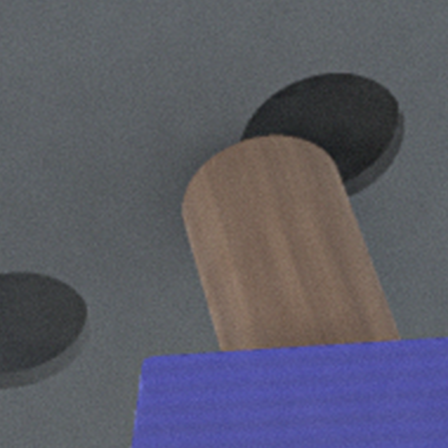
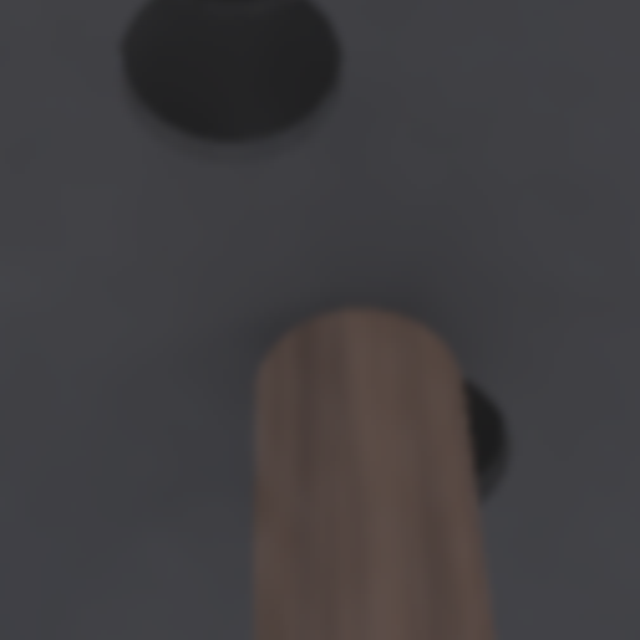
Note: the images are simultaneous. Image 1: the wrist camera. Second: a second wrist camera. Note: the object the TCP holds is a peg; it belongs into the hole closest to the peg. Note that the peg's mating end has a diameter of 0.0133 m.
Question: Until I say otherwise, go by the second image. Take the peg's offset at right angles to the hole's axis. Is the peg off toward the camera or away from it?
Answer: toward

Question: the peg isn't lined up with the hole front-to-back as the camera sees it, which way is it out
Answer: forward, toward the camera

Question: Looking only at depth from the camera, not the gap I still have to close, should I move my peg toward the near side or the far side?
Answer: Toward the far side.

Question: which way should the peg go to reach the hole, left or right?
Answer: right

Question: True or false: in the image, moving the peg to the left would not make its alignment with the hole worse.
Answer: False

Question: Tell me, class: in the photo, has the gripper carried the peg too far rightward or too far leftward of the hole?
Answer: It has carried it too far leftward.
